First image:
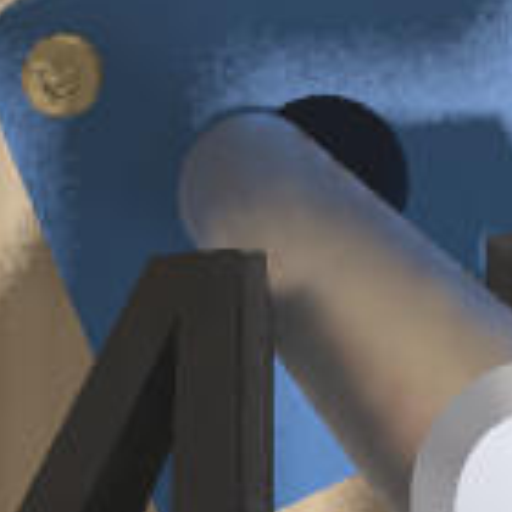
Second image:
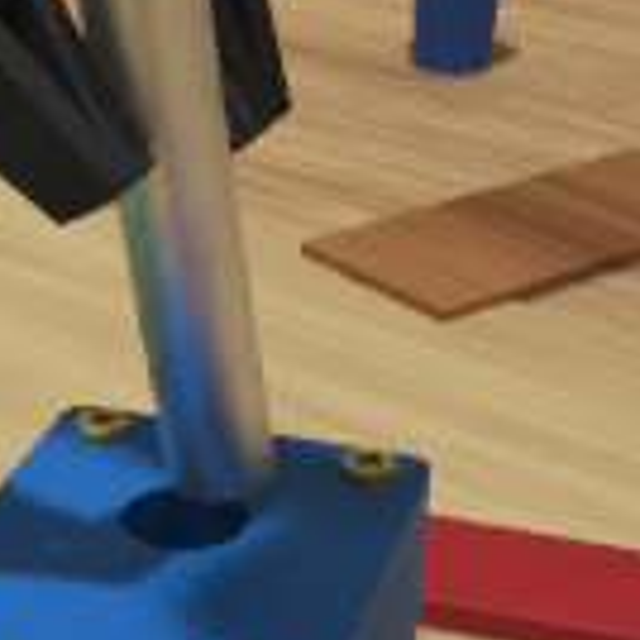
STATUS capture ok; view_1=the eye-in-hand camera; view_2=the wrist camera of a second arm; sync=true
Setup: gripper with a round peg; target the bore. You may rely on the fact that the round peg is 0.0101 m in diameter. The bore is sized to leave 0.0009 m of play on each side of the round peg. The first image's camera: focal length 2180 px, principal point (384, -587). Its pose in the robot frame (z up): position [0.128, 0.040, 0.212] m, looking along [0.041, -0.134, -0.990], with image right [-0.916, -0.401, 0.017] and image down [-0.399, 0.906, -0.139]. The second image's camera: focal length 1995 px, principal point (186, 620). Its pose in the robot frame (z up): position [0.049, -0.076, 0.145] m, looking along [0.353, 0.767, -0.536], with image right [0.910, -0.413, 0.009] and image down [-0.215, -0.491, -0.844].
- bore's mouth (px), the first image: (323, 182)
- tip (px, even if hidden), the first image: (247, 185)
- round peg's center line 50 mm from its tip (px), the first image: (448, 402)
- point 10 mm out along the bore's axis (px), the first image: (321, 215)
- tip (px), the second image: (223, 479)
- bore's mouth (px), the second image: (184, 517)
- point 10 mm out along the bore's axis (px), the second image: (185, 420)
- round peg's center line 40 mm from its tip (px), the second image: (158, 91)
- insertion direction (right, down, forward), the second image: [-0.01, 0.84, 0.54]
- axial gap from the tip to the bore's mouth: 2.0 mm
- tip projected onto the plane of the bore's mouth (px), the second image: (223, 498)
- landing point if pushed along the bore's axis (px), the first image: (248, 179)
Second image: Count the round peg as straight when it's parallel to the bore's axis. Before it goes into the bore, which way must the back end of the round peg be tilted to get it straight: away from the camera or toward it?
The back end must be tilted 10.3° away from the camera.
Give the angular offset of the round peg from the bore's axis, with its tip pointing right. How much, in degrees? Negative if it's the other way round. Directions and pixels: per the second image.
8.6
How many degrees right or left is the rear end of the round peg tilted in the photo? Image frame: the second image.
8.6° left.
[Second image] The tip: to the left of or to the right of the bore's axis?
right
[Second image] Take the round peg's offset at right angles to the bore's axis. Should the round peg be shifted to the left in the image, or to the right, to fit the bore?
It should be shifted to the left.
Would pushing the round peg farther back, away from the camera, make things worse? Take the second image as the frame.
Yes
